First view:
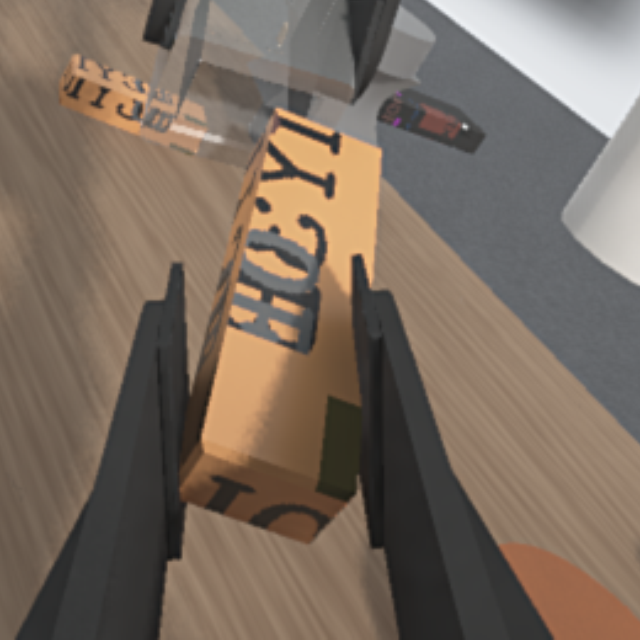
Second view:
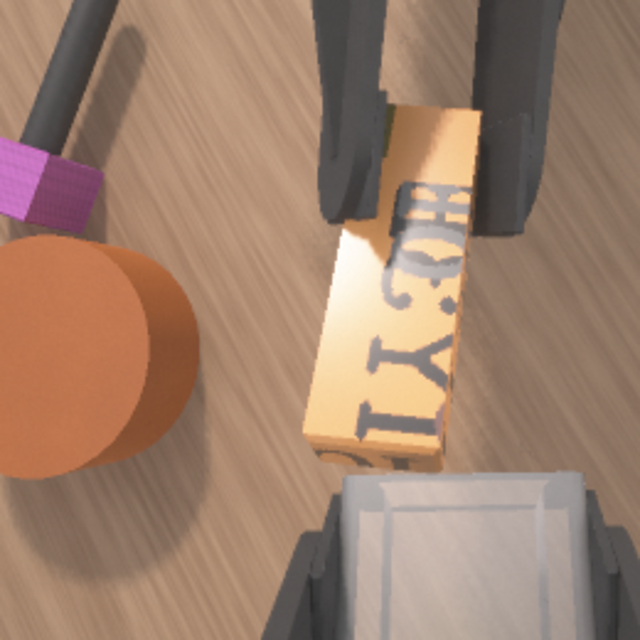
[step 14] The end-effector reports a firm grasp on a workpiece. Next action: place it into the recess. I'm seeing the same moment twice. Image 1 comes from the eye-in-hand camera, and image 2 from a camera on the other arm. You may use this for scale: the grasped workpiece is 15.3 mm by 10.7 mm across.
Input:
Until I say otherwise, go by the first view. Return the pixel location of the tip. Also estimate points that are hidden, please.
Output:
(314, 151)

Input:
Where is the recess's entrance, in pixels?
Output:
(244, 113)

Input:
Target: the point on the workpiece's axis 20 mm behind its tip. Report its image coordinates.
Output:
(295, 268)

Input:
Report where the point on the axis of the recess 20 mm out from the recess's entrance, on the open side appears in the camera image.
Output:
(234, 229)

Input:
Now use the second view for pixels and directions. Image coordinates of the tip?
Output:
(374, 458)

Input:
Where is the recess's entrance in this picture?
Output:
(463, 493)

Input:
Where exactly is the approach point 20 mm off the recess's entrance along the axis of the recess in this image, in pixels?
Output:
(461, 328)

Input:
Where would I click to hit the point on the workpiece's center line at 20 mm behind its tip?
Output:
(399, 299)

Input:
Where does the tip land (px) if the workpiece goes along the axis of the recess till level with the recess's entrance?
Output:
(373, 494)

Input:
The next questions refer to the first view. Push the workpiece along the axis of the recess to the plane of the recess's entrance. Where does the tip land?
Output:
(314, 130)

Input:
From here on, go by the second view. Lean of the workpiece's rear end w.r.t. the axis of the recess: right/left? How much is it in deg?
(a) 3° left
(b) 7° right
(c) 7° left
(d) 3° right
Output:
b

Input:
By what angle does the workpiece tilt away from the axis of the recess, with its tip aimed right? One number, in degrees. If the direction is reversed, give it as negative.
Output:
-7

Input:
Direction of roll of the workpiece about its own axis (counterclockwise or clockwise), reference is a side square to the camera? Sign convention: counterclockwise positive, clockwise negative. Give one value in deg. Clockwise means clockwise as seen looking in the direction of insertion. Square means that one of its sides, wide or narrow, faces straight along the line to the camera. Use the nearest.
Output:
-8

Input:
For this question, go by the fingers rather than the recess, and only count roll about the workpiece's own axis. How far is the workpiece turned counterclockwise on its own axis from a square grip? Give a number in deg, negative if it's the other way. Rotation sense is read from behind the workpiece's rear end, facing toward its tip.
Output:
-22

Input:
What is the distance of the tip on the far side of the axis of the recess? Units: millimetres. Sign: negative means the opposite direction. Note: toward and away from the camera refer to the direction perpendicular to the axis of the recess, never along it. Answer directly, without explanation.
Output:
-0.1

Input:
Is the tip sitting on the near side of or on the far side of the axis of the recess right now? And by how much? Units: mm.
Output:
near side, 0.1 mm

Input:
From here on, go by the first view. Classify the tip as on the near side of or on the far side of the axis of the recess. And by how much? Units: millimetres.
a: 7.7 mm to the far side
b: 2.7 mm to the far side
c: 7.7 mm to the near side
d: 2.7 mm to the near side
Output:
b

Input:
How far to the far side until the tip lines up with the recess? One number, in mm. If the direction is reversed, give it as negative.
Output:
-2.7
